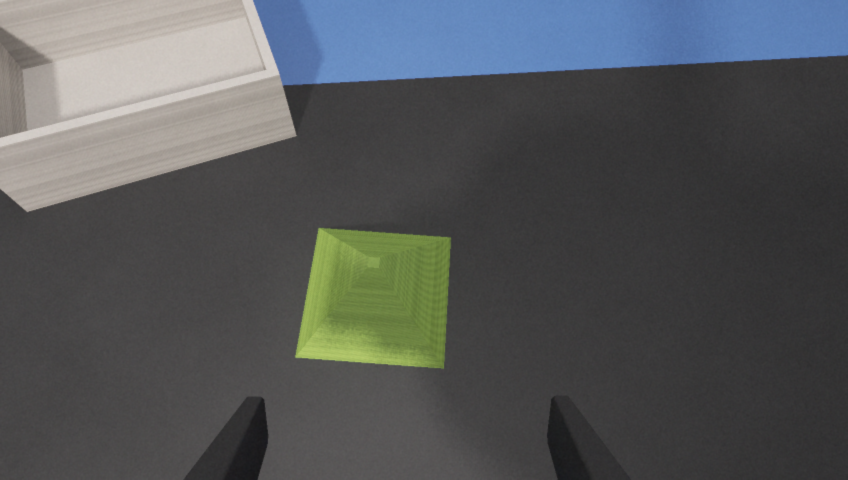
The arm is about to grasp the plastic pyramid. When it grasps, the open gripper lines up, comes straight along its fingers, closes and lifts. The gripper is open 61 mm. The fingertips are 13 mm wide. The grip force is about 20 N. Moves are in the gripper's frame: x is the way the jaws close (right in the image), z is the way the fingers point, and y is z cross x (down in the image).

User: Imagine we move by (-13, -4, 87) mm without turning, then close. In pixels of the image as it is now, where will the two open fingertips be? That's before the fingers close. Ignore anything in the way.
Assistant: (286, 245) and (457, 246)

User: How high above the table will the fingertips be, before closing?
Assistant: 18 mm

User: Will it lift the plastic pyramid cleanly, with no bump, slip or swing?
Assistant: No.

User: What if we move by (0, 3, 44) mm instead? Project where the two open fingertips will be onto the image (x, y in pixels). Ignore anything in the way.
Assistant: (303, 326) and (513, 326)

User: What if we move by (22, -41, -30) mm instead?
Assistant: (350, 324) and (781, 324)
